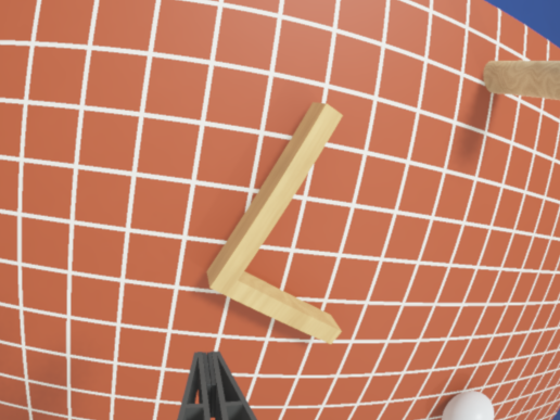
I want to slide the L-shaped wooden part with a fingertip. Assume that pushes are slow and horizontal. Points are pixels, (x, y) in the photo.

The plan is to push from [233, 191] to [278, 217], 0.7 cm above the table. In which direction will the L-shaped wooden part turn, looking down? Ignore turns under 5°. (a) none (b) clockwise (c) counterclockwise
b
